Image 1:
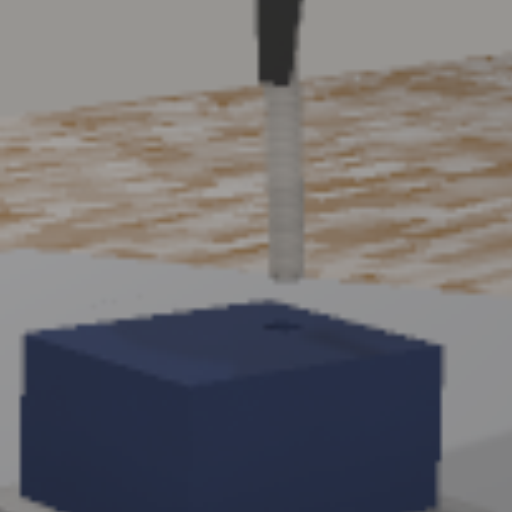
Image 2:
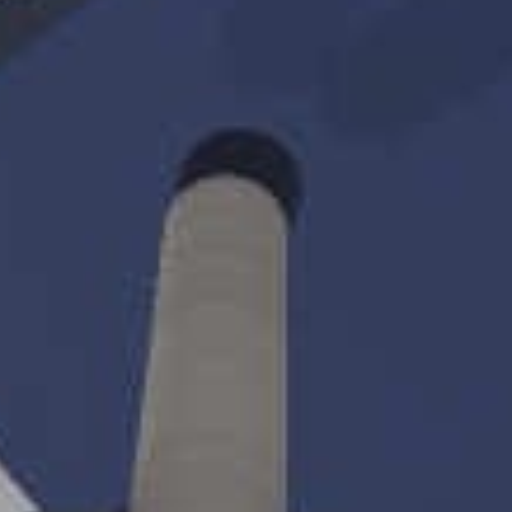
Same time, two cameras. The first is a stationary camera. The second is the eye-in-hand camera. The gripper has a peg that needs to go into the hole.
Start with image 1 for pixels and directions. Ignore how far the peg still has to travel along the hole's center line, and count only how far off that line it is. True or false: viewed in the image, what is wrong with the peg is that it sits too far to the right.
True
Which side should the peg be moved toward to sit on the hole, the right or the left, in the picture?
left
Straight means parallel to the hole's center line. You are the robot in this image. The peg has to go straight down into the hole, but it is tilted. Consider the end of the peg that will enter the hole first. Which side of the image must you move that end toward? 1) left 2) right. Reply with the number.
1
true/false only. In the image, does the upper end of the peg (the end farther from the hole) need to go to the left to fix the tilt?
false
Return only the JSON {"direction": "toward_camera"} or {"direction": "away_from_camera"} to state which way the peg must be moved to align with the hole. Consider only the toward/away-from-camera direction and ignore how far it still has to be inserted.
{"direction": "toward_camera"}
